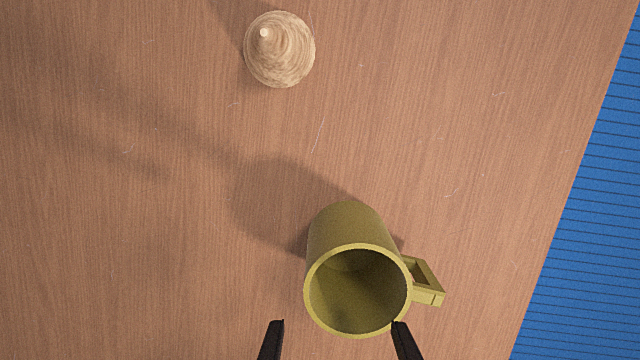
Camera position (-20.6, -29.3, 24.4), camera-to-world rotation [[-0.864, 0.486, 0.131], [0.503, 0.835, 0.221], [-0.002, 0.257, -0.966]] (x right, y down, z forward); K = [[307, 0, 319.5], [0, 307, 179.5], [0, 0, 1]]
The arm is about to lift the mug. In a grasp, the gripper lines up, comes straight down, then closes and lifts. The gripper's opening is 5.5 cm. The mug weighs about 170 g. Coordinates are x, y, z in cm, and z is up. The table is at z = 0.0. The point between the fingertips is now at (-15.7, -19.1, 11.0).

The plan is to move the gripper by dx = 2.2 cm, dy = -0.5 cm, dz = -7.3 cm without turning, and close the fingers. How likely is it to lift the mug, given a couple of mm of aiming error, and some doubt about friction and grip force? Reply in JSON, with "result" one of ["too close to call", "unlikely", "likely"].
{"result": "likely"}

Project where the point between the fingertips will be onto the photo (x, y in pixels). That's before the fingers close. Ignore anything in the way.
(303, 263)
